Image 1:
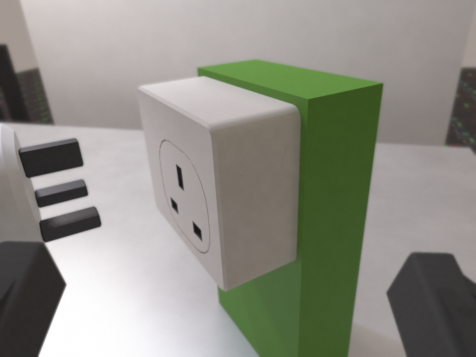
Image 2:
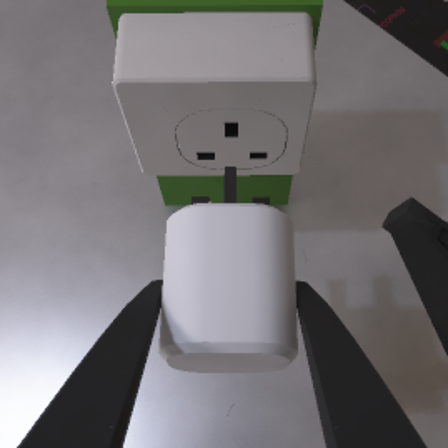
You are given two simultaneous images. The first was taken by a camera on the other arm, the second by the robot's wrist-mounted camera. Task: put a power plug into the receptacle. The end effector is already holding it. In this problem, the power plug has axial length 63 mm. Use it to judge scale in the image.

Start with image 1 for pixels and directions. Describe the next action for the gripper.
Move the power plug 15.7 mm toward the bottom of the picture and 7.7 mm to the far side. Then slide it straight in.
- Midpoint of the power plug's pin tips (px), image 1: (85, 174)
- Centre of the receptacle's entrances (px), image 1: (182, 195)
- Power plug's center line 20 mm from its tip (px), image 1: (13, 190)
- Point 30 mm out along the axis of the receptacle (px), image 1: (99, 220)
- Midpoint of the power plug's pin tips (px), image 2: (230, 184)
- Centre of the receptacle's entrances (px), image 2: (231, 142)
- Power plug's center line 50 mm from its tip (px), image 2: (229, 323)
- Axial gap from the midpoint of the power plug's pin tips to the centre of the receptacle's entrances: 30.4 mm
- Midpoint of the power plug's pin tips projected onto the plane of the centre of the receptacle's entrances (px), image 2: (230, 112)
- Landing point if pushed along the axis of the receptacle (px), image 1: (176, 151)
